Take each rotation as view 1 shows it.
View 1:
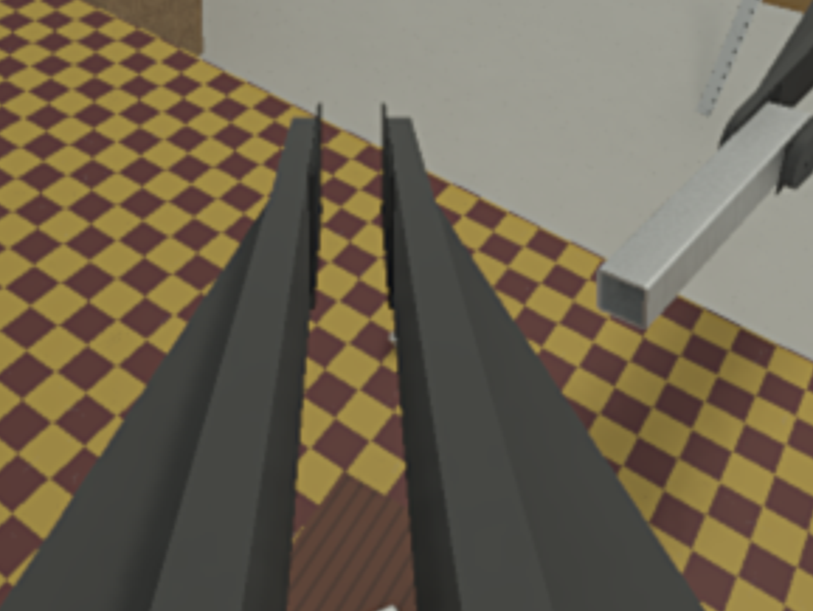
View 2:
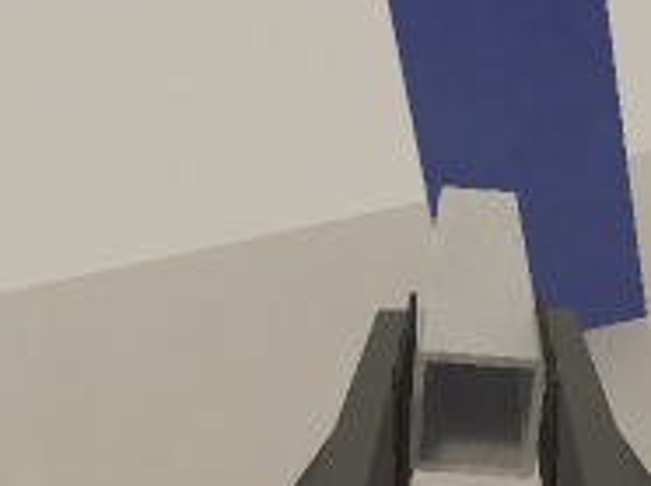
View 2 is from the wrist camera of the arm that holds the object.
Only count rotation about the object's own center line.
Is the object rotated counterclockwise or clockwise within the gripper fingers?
Counterclockwise
